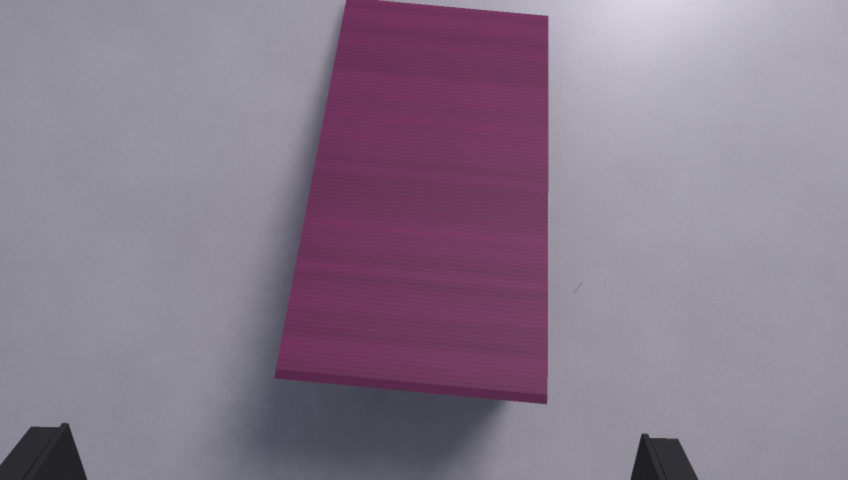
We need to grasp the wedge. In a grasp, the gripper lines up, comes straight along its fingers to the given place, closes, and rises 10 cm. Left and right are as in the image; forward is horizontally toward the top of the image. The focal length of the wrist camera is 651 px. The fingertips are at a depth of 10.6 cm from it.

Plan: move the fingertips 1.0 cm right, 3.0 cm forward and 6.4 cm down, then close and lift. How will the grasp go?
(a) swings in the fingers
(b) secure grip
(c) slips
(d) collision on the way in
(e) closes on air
b
